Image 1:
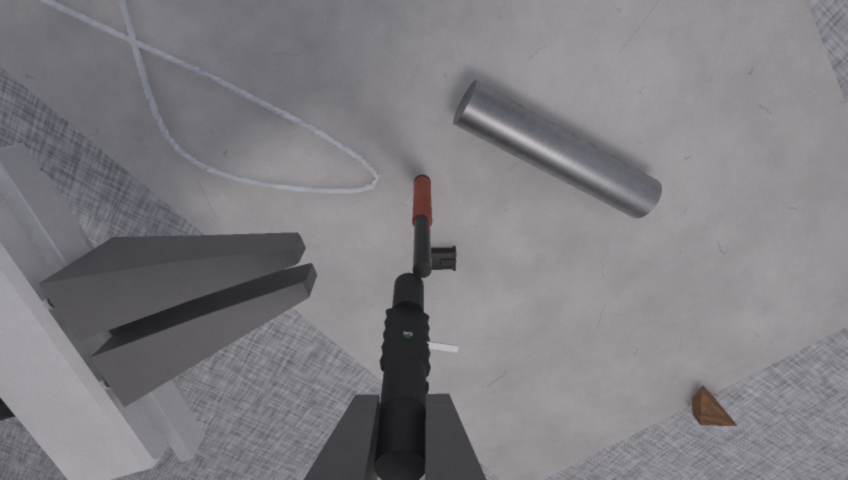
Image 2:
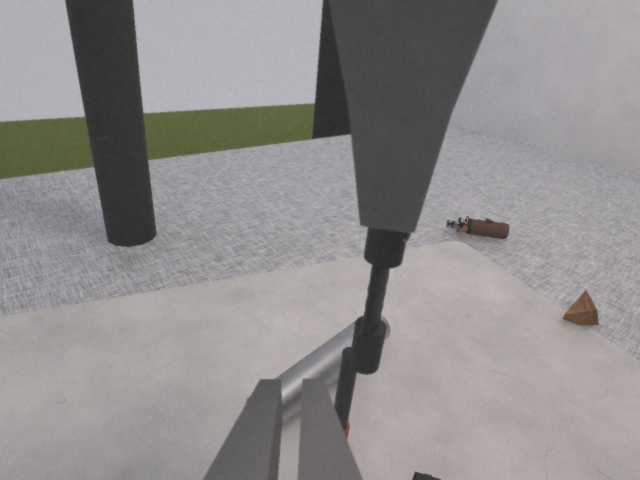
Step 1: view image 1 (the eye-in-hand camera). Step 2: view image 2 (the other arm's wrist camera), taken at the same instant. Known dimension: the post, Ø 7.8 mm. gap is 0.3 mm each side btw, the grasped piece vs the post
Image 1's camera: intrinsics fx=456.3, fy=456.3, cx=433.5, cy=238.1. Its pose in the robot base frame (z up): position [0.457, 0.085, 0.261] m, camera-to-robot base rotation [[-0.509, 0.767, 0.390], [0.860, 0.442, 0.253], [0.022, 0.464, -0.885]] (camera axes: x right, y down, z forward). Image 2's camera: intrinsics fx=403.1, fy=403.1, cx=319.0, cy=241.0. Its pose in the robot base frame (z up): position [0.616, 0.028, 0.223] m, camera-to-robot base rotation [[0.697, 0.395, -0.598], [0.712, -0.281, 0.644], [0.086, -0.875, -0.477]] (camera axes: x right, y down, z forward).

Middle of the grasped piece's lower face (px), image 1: (409, 284)
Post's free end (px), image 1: (422, 270)
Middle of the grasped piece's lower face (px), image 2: (364, 363)
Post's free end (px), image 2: (351, 353)
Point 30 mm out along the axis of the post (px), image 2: (360, 295)
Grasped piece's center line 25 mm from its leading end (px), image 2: (372, 315)
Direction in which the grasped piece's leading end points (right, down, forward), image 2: [-0.08, 0.88, 0.47]
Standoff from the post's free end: 1.3 mm
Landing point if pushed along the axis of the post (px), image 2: (363, 366)
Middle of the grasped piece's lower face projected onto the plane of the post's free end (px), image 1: (409, 283)
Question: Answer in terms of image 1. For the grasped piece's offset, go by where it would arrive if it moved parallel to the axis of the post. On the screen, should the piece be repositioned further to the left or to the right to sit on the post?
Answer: It should be repositioned further to the right.
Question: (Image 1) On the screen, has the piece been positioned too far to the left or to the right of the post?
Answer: It has been positioned too far to the left.
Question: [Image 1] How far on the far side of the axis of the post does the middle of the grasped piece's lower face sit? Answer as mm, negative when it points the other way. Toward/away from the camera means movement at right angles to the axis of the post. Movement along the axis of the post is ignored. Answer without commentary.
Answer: 6.4
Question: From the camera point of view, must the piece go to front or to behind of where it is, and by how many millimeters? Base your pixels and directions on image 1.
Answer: To front, 6.4 mm
